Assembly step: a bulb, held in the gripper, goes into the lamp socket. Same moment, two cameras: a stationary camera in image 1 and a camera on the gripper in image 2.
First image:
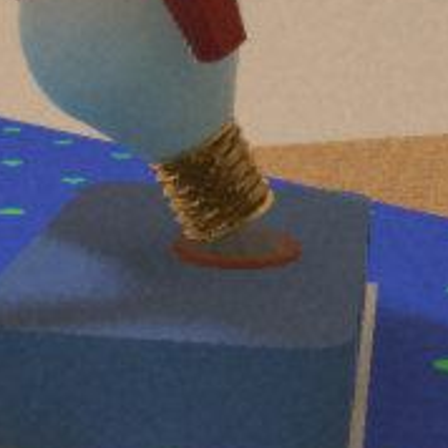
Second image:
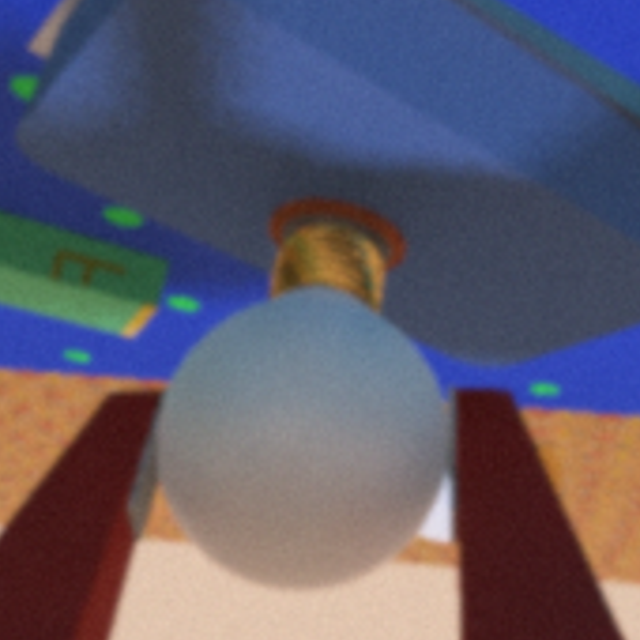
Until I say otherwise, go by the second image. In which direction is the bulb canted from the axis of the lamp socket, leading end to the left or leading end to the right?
Left
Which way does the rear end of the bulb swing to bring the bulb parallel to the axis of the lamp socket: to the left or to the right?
Left
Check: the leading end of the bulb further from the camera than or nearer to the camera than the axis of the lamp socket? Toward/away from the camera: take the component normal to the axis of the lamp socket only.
Nearer
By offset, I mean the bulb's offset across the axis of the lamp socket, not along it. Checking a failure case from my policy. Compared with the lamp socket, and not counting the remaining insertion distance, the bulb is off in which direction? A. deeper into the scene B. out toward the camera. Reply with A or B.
B
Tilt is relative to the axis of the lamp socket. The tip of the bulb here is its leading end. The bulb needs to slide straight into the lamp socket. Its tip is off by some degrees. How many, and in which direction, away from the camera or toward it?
28 degrees, away from the camera.
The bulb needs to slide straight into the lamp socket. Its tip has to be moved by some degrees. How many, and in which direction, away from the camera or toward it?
28 degrees, toward the camera.
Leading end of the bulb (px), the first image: [231, 217]
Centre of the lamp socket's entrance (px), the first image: [236, 243]
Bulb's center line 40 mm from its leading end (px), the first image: [125, 12]
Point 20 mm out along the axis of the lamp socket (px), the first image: [240, 129]
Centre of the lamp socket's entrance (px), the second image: [336, 243]
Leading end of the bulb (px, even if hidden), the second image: [329, 266]
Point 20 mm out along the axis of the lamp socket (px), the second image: [310, 357]
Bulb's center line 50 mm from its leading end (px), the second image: [294, 510]
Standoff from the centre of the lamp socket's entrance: 4.7 mm
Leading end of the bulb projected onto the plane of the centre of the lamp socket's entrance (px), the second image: [335, 240]
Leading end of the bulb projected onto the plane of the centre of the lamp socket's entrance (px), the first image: [230, 244]
